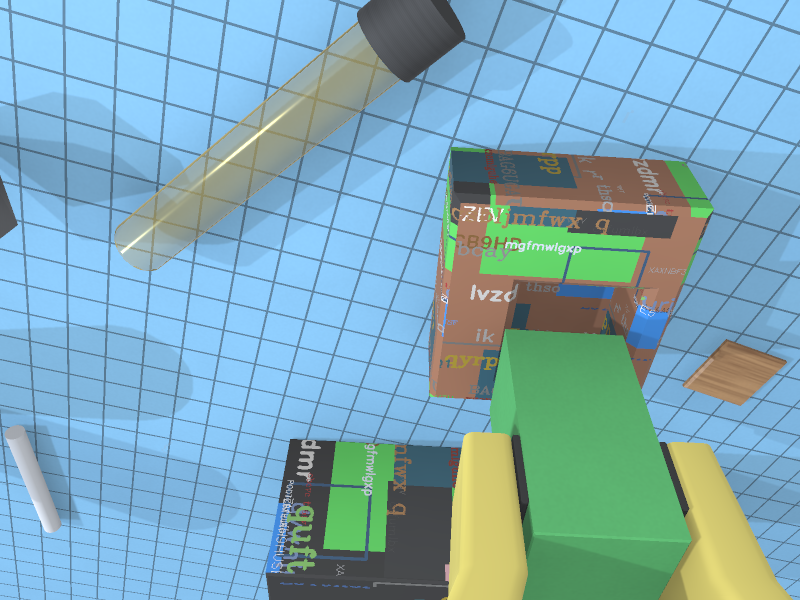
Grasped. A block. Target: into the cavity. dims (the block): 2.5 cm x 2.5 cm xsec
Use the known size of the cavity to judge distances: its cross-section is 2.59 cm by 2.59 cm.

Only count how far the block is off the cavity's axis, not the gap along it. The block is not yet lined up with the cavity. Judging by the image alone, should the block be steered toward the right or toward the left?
Toward the right
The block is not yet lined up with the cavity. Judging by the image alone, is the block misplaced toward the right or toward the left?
Toward the left
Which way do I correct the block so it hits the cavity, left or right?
right
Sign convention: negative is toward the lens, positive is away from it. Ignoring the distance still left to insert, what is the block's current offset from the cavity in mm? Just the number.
7.4
